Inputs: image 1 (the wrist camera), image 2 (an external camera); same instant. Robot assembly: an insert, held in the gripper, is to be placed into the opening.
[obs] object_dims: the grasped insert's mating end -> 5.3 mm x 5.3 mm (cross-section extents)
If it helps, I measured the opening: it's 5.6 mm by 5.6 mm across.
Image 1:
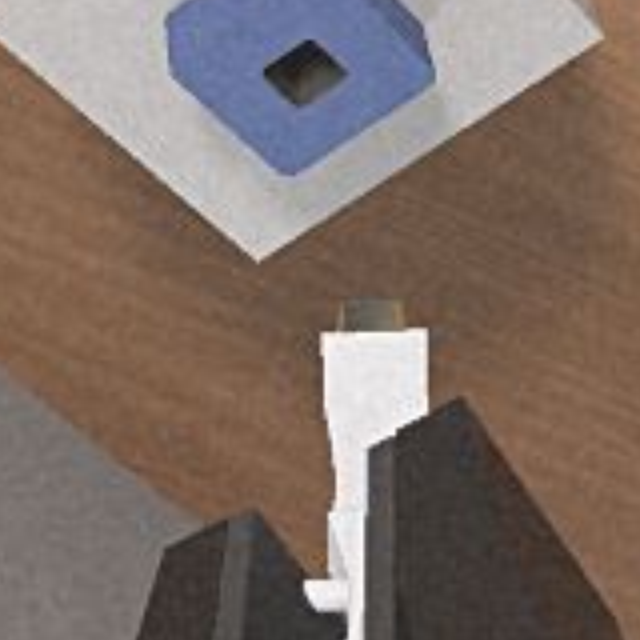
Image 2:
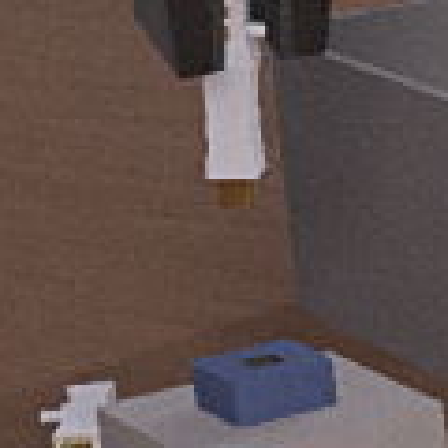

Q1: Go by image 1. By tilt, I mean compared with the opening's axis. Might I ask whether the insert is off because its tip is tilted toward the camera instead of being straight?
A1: No

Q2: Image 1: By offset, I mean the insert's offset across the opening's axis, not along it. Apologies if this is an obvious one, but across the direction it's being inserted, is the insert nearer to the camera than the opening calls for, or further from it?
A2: further

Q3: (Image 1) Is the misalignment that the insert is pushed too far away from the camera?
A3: Yes

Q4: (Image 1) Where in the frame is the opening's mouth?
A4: [304, 74]

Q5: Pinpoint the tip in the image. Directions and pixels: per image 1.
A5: [369, 324]

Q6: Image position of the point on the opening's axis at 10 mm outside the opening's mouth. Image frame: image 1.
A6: [318, 148]

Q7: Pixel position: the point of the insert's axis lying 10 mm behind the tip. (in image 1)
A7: [378, 409]

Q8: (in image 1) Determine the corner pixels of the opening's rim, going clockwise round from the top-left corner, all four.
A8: [259, 72], [310, 38], [349, 76], [299, 109]

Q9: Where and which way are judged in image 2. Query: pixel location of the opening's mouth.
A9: [261, 360]

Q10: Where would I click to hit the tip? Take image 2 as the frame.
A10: [238, 202]

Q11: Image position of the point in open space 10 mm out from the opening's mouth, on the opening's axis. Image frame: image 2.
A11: [254, 299]

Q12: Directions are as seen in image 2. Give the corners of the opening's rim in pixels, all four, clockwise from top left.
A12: [238, 361], [270, 353], [285, 360], [252, 368]

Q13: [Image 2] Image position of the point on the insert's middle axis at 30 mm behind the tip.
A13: [226, 20]

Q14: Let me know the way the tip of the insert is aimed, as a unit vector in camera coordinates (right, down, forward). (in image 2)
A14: [0.02, 0.94, 0.33]

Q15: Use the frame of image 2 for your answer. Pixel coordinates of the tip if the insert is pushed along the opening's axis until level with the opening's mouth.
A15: [256, 349]

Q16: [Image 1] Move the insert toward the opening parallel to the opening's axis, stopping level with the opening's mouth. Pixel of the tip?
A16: [332, 133]
